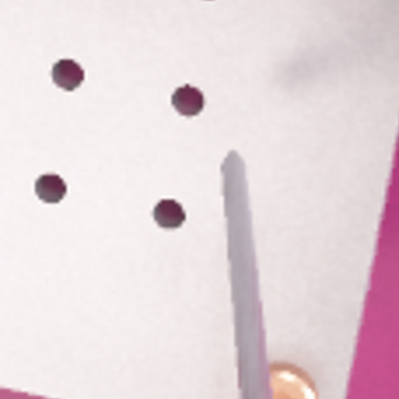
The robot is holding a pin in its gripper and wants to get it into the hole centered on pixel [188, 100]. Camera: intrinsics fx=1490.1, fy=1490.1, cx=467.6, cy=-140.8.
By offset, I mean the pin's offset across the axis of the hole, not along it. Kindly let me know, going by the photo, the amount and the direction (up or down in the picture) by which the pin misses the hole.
Down, 1.3 mm

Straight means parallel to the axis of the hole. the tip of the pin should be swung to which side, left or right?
right

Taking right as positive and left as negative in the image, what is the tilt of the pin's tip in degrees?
-16°

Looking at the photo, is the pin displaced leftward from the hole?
No

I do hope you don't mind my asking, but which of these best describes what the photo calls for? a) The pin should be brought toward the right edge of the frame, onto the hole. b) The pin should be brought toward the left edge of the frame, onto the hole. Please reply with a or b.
b

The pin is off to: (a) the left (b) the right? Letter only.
b

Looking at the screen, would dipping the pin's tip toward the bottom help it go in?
Yes
